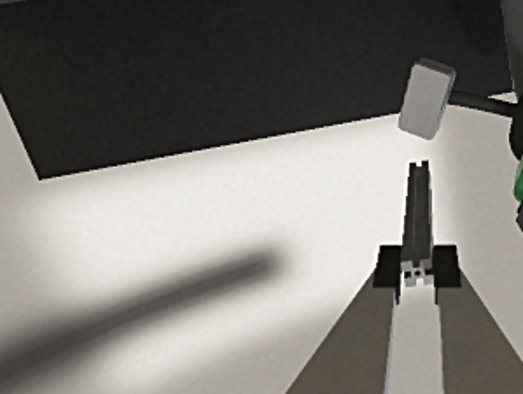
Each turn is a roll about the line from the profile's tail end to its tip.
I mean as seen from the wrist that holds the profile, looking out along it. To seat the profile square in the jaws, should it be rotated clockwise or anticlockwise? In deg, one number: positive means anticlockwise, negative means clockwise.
-8.7

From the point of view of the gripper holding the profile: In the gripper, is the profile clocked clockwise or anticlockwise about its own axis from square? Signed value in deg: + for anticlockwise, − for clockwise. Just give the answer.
8.7
